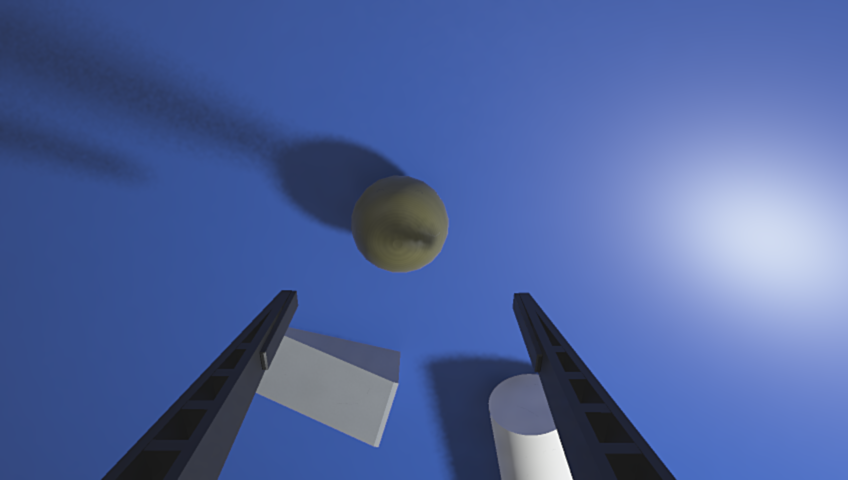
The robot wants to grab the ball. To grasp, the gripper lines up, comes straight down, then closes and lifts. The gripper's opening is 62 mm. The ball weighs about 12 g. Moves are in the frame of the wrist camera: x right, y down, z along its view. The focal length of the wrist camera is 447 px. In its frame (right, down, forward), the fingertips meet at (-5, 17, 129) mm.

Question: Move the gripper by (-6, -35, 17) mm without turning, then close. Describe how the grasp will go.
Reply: A finger catches its edge, and pushes it aside.

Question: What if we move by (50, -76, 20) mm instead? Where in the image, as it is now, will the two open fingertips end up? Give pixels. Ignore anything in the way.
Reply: (464, 61) and (650, 64)
